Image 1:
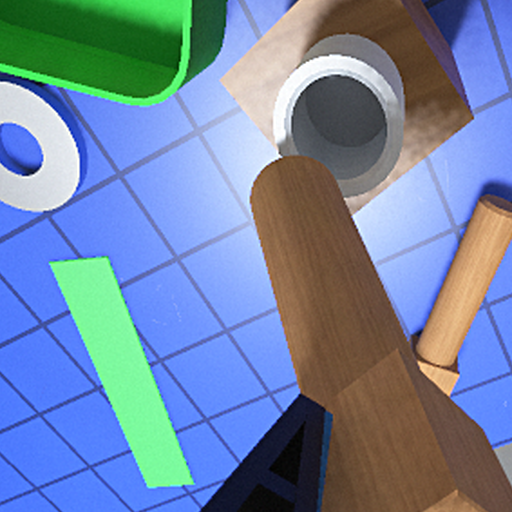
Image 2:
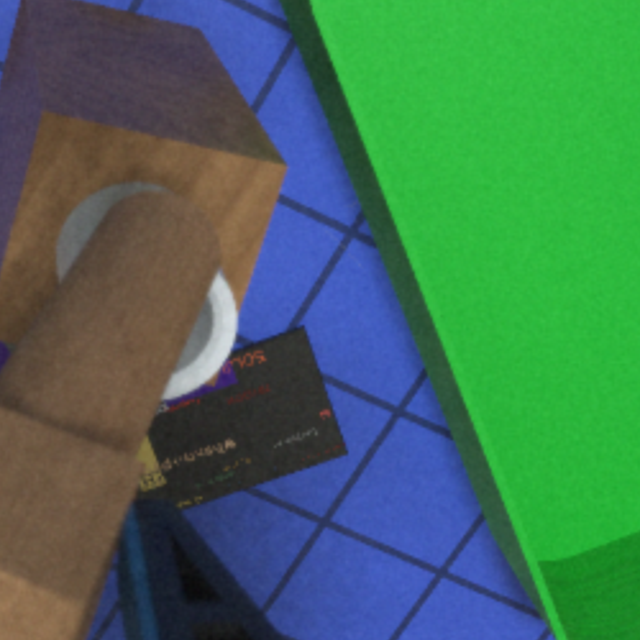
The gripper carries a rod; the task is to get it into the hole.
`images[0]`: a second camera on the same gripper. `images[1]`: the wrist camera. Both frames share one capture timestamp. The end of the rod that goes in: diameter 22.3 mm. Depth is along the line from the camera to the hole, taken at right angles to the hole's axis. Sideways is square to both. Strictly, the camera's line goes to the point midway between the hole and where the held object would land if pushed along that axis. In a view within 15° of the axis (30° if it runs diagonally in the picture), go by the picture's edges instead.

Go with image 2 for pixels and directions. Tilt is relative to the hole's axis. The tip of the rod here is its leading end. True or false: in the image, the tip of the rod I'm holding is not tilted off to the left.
True
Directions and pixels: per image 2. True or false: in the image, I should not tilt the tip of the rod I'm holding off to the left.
False
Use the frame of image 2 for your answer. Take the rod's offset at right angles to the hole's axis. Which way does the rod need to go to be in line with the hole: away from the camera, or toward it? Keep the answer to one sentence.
It needs to go away from the camera.
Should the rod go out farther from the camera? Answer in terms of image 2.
Yes
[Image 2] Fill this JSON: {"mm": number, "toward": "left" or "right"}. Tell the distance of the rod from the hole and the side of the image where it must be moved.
{"mm": 5.6, "toward": "left"}
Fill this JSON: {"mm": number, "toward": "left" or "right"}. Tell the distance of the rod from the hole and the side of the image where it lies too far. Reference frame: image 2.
{"mm": 5.6, "toward": "right"}
